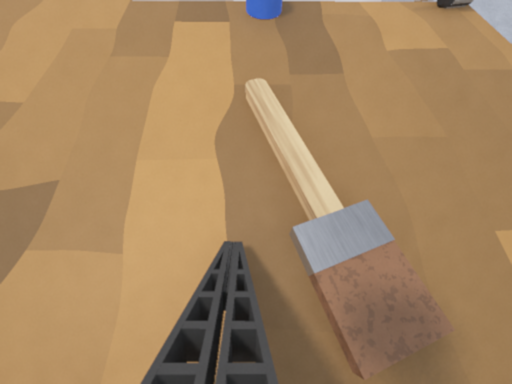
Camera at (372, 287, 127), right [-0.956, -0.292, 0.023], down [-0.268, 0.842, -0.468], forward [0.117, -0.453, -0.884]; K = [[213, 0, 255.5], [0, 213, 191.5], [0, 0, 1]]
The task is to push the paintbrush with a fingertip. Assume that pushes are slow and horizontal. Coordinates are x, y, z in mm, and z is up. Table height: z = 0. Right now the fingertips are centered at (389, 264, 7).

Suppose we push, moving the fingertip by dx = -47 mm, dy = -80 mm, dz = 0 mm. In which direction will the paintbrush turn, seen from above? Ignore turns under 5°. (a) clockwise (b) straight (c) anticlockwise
a

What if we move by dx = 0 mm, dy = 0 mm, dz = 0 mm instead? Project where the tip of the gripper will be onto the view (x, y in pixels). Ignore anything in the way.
(233, 249)

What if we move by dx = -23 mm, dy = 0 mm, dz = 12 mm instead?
(275, 257)

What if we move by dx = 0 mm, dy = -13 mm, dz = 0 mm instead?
(240, 228)
